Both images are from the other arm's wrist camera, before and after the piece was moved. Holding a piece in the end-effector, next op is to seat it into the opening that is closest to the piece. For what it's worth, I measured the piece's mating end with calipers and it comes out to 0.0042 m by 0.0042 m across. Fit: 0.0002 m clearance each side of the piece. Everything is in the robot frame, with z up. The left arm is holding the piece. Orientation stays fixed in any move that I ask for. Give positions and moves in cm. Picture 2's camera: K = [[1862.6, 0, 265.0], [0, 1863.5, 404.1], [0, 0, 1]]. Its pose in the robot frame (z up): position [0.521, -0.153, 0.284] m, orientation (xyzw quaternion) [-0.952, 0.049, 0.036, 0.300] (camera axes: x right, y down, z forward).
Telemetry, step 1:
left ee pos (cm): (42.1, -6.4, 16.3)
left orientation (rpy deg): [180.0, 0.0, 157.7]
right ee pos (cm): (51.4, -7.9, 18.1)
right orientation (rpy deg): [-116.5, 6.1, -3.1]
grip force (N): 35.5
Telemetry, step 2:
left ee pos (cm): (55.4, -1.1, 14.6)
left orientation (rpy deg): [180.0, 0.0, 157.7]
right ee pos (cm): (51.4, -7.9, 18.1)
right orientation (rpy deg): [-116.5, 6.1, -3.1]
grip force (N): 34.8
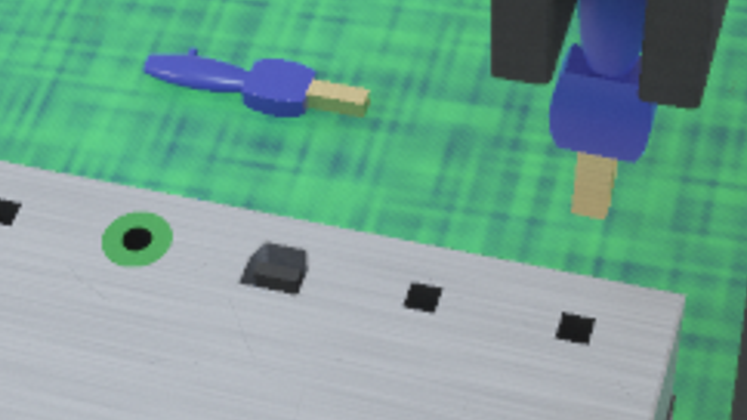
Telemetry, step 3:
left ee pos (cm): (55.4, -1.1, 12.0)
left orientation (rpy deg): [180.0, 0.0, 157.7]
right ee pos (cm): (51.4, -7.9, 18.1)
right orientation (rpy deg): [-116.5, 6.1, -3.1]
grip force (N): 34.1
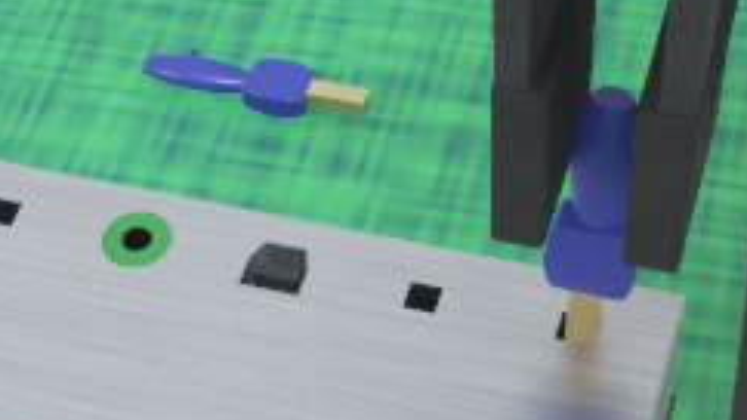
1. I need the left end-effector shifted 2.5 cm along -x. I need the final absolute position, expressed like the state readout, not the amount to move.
(52.9, -1.1, 12.0)
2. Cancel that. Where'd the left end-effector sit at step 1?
(42.1, -6.4, 16.3)
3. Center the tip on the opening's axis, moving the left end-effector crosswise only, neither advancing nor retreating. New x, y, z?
(55.3, -1.0, 12.0)
